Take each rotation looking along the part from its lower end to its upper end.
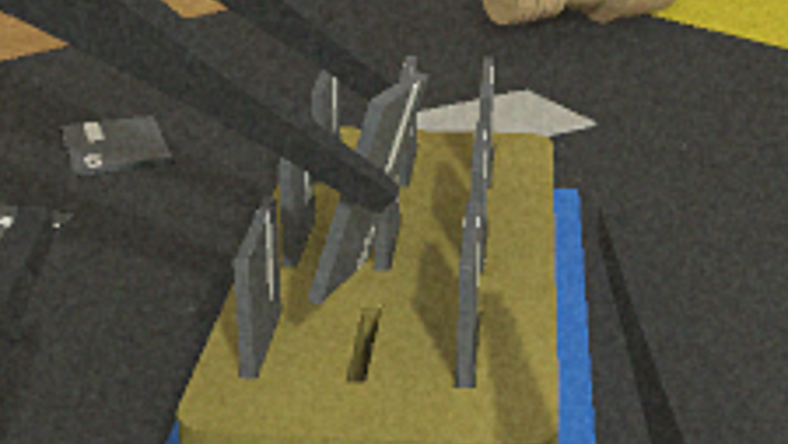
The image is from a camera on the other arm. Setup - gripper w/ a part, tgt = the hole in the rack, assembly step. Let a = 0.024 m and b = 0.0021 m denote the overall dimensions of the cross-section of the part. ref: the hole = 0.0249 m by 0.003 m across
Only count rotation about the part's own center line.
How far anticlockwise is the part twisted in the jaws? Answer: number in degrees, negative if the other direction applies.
16

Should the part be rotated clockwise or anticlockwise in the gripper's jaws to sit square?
Clockwise
